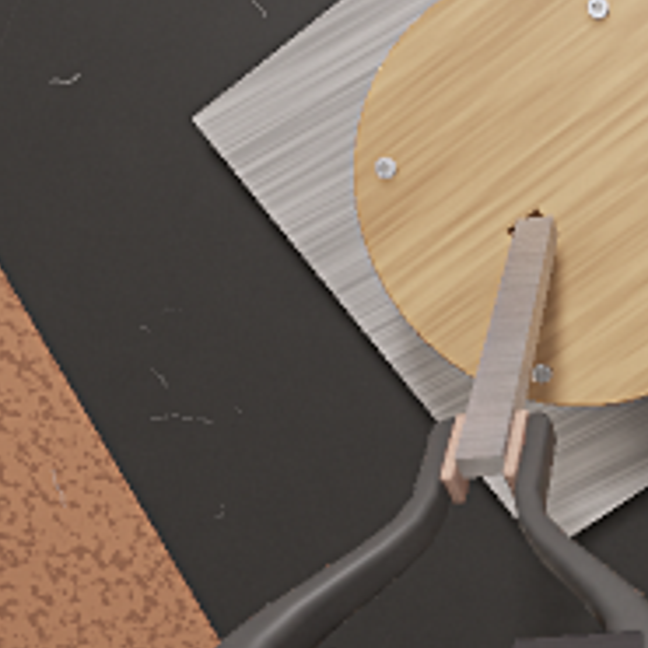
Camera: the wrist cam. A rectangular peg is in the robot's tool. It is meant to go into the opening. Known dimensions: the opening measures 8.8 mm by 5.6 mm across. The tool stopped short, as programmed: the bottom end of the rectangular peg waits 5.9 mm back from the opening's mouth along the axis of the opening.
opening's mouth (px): (529, 231)
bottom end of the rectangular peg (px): (538, 226)
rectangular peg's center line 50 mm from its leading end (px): (502, 381)
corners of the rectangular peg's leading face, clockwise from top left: (517, 219), (553, 215), (558, 234), (523, 237)
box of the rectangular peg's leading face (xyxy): [517, 215, 558, 237]
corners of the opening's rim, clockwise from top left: (506, 232), (537, 210), (552, 231), (521, 252)
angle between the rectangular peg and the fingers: 0°
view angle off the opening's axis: 14°
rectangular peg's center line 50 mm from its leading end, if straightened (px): (467, 238)
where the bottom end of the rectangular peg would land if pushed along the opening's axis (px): (544, 225)

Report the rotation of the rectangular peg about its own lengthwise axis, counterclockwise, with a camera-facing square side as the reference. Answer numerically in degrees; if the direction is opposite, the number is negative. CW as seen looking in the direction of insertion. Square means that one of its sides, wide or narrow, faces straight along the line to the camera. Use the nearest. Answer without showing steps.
26

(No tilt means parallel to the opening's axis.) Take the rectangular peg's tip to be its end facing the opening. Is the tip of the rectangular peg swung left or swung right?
It's swung left.

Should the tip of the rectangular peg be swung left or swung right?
It should be swung right.

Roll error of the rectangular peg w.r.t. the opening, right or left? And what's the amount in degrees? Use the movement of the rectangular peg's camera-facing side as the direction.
right, 28°

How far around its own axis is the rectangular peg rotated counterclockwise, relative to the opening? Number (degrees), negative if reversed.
-28

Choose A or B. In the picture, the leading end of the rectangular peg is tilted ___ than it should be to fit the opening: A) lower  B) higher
B

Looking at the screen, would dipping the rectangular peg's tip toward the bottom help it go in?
Yes

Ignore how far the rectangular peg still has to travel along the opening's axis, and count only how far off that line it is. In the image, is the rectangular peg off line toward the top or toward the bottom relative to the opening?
Toward the top

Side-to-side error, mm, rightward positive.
3.4 mm

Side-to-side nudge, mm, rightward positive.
-3.4 mm
